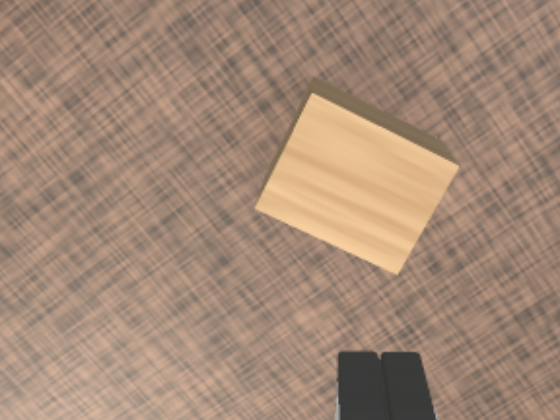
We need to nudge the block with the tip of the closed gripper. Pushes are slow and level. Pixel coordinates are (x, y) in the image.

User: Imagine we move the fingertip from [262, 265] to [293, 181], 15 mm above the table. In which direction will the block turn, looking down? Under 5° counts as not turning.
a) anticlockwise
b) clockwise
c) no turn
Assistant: b
